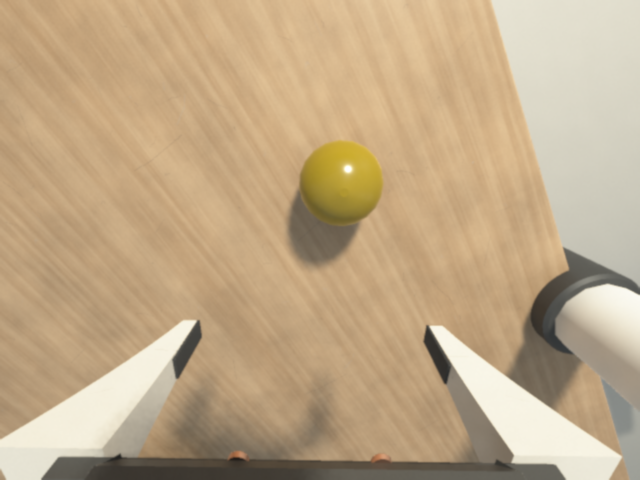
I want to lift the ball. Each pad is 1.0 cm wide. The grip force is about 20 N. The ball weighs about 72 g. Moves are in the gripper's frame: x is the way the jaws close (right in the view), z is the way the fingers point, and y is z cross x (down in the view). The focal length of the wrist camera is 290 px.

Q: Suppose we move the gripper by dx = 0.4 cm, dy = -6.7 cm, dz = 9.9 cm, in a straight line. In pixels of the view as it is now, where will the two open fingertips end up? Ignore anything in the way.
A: (248, 160) and (396, 165)

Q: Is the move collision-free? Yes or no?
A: Yes
